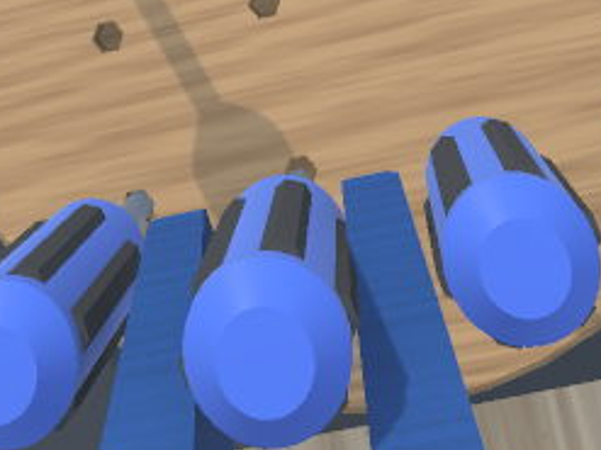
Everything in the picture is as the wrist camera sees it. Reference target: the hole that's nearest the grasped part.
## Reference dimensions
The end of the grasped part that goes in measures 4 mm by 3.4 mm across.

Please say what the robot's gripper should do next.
It's lined up and straight, so slide it straight in.
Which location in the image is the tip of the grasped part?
(297, 182)
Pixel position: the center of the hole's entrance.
(300, 173)
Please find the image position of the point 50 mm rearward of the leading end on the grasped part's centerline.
(280, 277)
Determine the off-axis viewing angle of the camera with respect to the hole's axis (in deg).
10°
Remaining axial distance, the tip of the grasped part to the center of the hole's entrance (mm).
Hard to tell when looking along the axis: about 0 to 12 mm. A look from the side would settle it.
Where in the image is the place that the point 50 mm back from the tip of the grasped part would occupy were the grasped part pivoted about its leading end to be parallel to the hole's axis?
(268, 280)
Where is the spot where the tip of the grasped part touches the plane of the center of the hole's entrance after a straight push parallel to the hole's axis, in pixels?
(300, 173)
